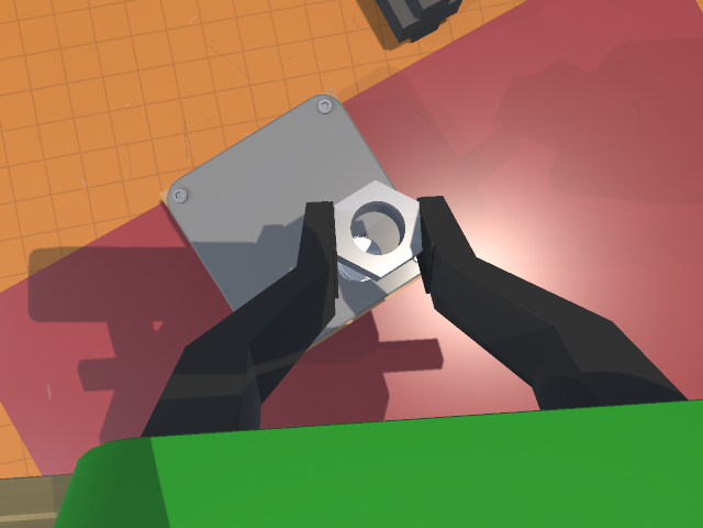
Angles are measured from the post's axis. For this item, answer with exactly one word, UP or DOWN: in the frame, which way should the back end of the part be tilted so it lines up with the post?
DOWN
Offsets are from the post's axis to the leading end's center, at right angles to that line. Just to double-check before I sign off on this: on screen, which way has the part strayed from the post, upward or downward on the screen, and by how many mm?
Upward, 4.9 mm
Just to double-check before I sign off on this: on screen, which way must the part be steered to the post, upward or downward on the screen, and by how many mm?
Downward, 4.9 mm
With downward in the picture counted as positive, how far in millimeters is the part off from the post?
-4.9 mm
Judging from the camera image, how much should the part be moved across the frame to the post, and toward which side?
2.8 mm toward the left
